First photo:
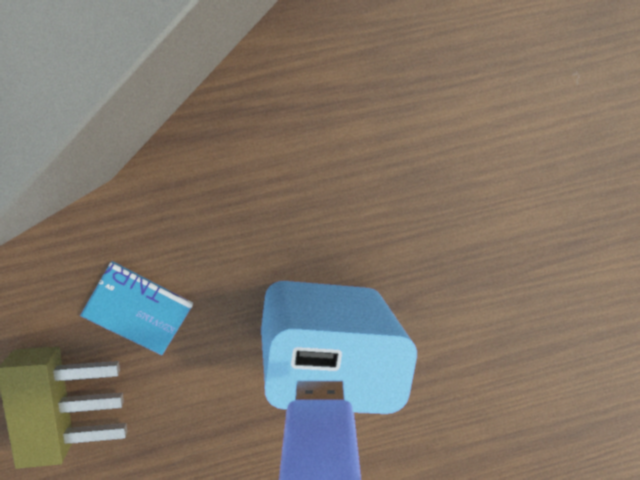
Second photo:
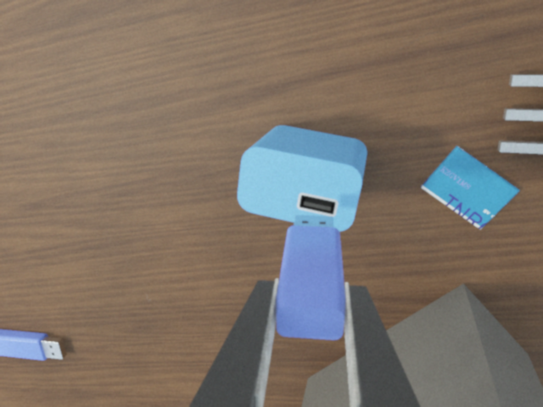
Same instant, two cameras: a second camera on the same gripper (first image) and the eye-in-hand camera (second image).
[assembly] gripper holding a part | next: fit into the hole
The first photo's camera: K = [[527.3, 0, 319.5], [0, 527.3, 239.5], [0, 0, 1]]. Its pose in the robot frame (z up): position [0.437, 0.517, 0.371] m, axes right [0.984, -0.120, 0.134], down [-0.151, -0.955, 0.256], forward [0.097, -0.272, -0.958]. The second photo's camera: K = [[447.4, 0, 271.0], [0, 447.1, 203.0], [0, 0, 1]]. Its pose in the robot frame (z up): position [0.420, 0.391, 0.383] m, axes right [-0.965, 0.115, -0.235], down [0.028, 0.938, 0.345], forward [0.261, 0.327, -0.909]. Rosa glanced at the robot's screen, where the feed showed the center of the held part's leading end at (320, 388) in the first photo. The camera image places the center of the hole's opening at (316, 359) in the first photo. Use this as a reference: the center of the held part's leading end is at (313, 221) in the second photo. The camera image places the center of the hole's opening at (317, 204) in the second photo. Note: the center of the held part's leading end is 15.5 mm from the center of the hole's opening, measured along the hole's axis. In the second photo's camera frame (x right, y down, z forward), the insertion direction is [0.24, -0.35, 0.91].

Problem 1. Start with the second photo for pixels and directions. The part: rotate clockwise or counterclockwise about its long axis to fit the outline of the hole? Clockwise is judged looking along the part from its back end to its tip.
Clockwise
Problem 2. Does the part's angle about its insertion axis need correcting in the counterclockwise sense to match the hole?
No.
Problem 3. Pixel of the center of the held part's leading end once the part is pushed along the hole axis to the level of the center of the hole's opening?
(320, 204)
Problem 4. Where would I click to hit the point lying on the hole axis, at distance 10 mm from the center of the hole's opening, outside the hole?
(313, 215)
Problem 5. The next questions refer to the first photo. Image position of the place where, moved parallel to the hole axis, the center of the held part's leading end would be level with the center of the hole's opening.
(312, 359)
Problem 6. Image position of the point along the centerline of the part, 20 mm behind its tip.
(320, 435)
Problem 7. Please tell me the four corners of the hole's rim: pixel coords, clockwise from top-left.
(296, 349), (339, 352), (336, 368), (293, 365)
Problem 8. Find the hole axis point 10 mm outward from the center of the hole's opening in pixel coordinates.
(321, 376)
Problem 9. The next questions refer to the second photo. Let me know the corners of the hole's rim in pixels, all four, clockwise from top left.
(301, 194), (336, 202), (333, 214), (299, 207)
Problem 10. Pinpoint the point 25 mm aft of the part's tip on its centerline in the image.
(312, 259)
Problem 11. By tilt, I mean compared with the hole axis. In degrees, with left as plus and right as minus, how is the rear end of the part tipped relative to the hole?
-8°
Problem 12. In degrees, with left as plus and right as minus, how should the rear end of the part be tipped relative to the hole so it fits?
+8°
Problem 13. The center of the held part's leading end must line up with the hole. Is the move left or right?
Left
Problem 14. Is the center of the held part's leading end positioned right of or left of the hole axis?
Right
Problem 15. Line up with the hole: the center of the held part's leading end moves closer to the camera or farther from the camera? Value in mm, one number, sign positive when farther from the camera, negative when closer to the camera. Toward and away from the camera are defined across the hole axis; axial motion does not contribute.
0
